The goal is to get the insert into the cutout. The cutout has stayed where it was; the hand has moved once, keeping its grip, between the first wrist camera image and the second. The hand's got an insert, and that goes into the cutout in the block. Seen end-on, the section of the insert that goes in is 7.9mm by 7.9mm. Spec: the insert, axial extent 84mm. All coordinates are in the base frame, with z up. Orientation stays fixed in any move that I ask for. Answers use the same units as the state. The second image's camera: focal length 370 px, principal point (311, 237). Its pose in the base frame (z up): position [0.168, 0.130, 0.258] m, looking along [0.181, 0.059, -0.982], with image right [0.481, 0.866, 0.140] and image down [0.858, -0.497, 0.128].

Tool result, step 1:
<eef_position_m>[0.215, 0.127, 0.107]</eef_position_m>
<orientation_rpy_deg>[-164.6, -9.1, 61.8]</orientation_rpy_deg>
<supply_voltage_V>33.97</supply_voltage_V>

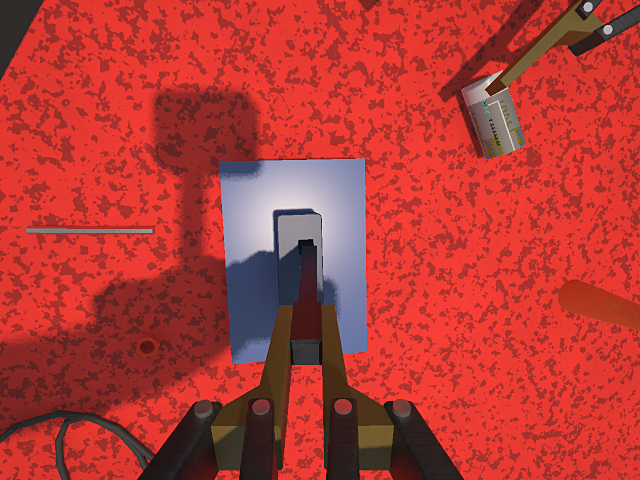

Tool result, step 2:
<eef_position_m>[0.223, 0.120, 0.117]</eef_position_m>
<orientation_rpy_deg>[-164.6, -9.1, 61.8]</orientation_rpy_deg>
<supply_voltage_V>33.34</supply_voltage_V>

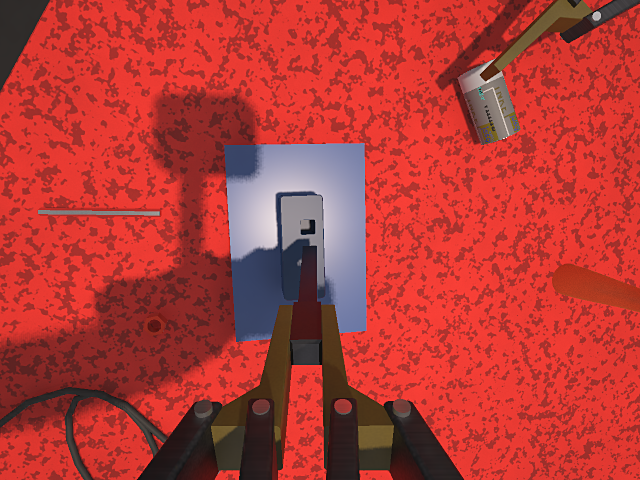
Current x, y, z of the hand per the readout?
[0.223, 0.120, 0.117]
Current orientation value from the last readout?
[-164.6, -9.1, 61.8]
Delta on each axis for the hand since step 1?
[0.008, -0.007, 0.010]
